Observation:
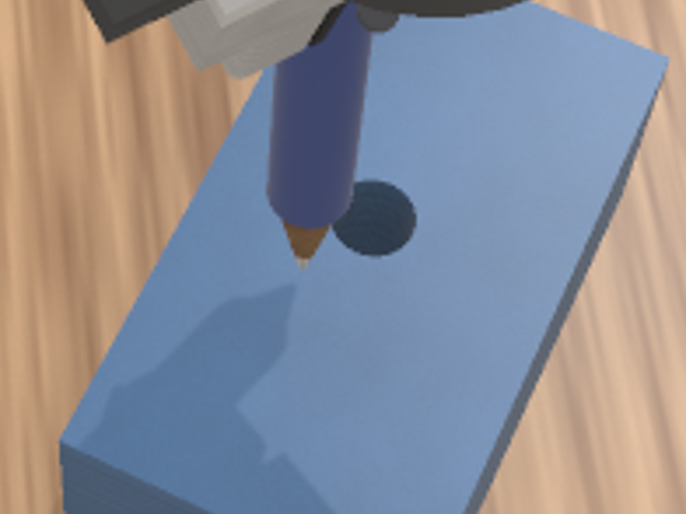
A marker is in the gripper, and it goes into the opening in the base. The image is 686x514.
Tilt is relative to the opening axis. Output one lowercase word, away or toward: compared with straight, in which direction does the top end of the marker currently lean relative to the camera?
away

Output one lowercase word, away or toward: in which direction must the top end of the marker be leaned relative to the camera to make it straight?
toward

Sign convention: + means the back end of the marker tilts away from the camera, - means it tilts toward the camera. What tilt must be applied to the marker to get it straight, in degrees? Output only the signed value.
-2

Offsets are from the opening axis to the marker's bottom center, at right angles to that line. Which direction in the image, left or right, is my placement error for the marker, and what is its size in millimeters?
Left, 10.8 mm

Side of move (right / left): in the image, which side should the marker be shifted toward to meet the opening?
Right

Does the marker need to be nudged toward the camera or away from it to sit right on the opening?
Away from it

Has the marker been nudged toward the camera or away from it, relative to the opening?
Toward it

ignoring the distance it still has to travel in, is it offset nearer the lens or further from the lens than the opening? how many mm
nearer the lens, 13.6 mm
